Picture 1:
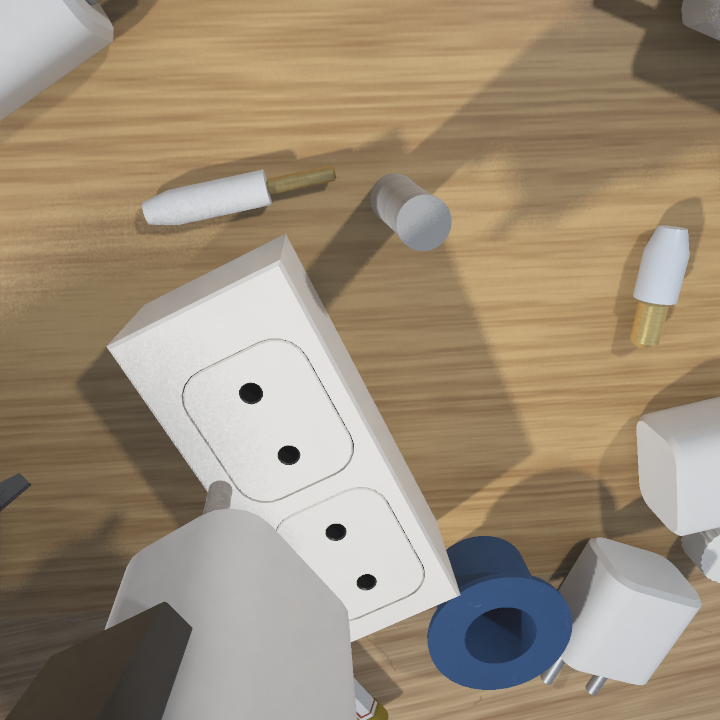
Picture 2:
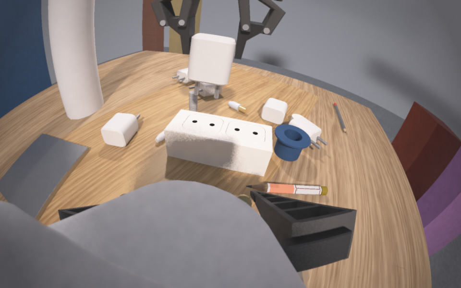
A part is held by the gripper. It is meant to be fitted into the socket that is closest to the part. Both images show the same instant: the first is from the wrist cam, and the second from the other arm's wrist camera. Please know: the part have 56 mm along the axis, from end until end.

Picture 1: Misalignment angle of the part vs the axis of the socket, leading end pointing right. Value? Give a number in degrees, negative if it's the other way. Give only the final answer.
-1
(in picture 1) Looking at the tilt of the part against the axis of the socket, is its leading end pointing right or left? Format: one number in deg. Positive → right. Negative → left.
-1
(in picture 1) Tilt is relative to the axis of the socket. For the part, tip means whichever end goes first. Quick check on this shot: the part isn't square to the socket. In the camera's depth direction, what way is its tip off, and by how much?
Toward the camera, 5°
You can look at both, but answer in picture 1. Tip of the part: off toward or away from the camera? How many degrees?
Toward, 5°
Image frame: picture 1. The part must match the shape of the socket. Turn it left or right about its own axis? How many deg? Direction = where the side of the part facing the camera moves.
7° right
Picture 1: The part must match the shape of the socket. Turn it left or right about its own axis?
Right
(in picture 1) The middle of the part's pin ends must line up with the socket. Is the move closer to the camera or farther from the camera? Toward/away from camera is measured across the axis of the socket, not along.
Closer
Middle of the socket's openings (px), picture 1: (270, 425)
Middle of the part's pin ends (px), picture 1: (251, 520)
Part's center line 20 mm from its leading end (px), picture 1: (241, 602)
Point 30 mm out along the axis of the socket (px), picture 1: (261, 495)
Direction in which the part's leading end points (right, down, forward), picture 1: [-0.08, -0.44, 0.89]
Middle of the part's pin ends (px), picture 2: (206, 95)
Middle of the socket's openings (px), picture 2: (203, 123)
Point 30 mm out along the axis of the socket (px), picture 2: (204, 96)
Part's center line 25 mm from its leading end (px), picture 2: (209, 71)
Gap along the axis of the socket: 32.8 mm
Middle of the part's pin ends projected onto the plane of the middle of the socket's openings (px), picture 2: (204, 125)
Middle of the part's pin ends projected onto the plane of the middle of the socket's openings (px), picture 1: (263, 438)
